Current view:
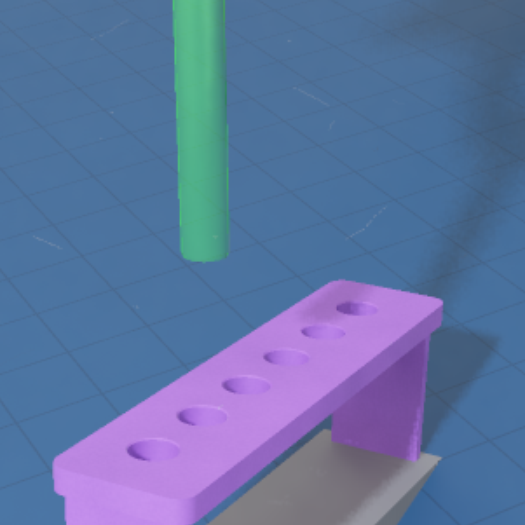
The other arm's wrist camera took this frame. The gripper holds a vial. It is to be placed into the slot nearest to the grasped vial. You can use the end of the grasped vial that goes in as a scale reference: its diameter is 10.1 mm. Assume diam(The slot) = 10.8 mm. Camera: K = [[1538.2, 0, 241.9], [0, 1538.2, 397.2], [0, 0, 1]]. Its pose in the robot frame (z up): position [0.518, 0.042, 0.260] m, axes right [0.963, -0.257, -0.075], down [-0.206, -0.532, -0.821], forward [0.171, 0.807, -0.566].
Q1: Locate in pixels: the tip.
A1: (205, 255)
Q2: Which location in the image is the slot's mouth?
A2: (202, 415)
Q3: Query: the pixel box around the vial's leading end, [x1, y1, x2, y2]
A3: [183, 249, 227, 262]
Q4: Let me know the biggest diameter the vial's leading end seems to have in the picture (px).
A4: 43
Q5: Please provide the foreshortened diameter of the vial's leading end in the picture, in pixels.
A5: 12
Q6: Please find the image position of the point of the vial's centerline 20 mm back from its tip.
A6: (202, 160)
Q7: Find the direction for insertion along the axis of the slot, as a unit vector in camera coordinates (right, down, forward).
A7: [-0.03, 0.92, 0.39]
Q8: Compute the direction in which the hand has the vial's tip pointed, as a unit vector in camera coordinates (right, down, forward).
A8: [0.02, 0.93, 0.37]
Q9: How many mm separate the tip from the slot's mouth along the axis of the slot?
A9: 36 mm
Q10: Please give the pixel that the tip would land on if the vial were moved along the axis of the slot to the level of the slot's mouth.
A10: (201, 415)
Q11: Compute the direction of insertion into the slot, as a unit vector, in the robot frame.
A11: [-0.15, -0.17, -0.97]
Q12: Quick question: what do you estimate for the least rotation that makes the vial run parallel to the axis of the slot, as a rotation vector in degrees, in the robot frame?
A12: [2, 2, -1]
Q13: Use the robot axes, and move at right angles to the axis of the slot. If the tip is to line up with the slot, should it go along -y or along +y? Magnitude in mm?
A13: 0 mm
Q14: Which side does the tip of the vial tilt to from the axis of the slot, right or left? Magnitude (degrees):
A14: 3° right
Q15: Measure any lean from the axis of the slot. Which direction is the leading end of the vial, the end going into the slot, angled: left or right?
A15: right
